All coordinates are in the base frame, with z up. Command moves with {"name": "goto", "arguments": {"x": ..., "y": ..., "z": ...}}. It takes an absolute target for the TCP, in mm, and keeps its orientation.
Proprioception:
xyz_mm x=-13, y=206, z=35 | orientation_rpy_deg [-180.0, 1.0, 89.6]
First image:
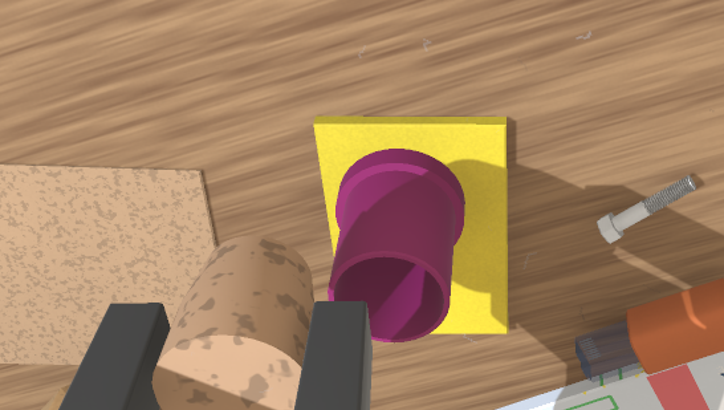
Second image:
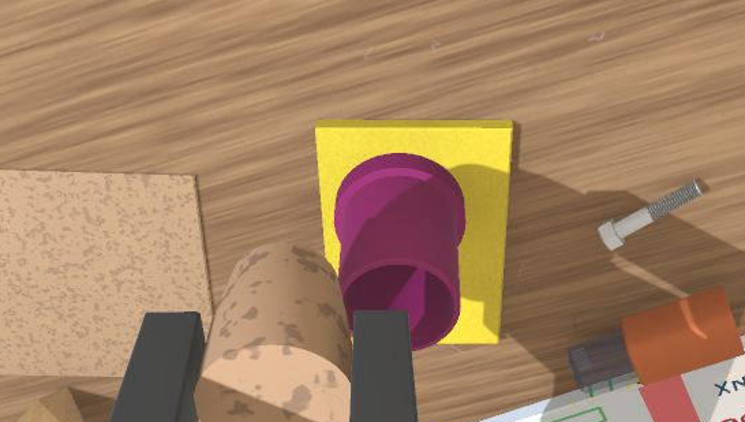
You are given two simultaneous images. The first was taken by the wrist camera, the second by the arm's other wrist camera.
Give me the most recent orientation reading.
[-180.0, 1.0, 89.6]

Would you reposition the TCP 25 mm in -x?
{"name": "goto", "arguments": {"x": -38, "y": 206, "z": 35}}

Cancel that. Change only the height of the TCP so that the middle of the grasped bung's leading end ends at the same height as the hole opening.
{"name": "goto", "arguments": {"x": -13, "y": 206, "z": 12}}
